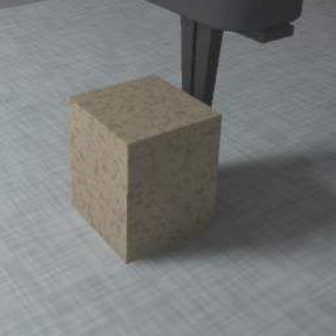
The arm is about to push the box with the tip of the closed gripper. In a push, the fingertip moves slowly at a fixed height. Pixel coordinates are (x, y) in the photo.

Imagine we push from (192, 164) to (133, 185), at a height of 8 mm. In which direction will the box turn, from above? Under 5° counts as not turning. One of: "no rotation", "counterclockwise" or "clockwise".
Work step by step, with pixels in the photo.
In the photo, it goes mostly left.
The center of mass is at (141, 163). Projected to the push's height, it's at (140, 205).
The push's line passes above the center of mass.
Pushing left, above the center of mass, turns it counterclockwise.
Answer: counterclockwise
